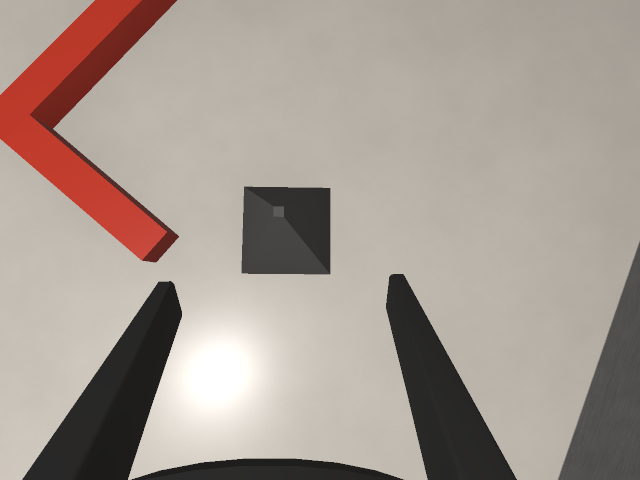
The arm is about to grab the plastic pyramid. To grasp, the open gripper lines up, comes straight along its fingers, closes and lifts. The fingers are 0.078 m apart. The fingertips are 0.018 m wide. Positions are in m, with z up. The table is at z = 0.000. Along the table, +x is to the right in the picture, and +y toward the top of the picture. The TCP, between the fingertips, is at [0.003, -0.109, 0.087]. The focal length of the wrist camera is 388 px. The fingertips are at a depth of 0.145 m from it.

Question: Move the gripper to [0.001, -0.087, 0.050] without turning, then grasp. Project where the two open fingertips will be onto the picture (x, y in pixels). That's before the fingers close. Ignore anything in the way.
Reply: [203, 249] and [368, 244]

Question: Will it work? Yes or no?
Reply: No

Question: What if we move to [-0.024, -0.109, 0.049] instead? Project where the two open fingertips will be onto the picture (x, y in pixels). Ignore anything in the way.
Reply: [146, 295] and [315, 289]

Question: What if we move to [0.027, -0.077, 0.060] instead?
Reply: [255, 224] and [427, 220]
